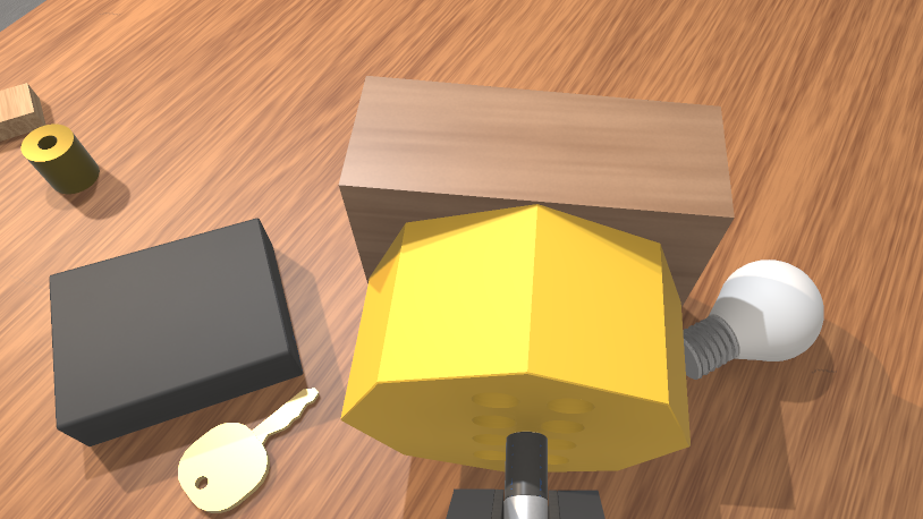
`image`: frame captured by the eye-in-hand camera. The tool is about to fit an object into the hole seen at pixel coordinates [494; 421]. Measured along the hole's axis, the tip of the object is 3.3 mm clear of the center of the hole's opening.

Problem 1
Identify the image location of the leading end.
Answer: (526, 437)
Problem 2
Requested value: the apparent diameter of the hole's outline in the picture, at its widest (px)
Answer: 44 px
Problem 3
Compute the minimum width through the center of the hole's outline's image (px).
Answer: 13 px
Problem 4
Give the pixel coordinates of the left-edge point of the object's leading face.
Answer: (507, 436)
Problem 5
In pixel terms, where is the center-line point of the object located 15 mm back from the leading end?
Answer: (526, 499)
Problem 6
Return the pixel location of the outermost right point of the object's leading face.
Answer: (546, 437)
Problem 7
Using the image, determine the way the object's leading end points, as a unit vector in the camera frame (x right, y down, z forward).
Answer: [0.01, -0.81, 0.58]
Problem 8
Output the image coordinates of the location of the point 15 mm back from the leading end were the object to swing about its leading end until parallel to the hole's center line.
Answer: (523, 500)
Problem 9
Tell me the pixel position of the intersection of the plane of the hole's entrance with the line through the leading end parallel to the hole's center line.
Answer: (527, 424)
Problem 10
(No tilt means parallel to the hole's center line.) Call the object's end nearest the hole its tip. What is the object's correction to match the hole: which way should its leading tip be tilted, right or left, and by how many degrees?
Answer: Right, 3 degrees
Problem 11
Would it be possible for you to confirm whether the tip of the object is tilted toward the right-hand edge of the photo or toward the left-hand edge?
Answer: It is tilted toward the left-hand edge.
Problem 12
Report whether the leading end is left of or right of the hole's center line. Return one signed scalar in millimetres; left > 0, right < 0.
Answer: -8.6
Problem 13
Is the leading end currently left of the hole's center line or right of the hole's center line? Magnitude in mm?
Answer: right, 8.6 mm
